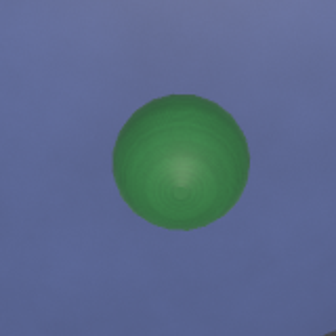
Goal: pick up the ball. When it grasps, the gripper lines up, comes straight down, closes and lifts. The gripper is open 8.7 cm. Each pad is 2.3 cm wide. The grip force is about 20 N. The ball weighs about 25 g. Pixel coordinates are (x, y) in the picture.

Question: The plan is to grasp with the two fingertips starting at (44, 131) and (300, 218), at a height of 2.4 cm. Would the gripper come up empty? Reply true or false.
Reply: false
